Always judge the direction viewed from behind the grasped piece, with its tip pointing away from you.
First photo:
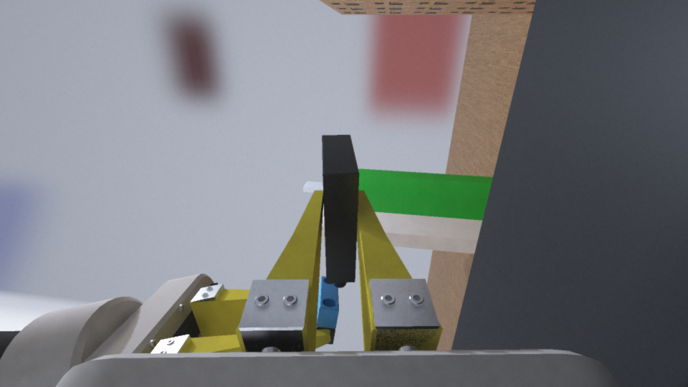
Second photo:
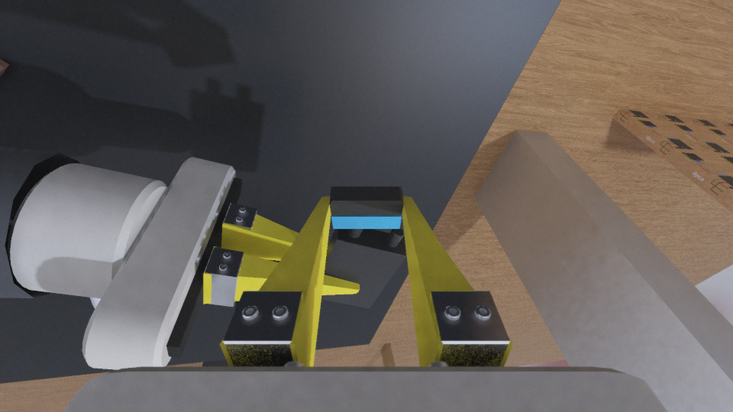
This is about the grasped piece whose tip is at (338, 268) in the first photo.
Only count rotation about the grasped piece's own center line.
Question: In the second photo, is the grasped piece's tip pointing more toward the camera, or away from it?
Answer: Toward

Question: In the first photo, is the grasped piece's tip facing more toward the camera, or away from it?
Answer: Away

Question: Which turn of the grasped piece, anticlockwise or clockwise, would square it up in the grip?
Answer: Clockwise
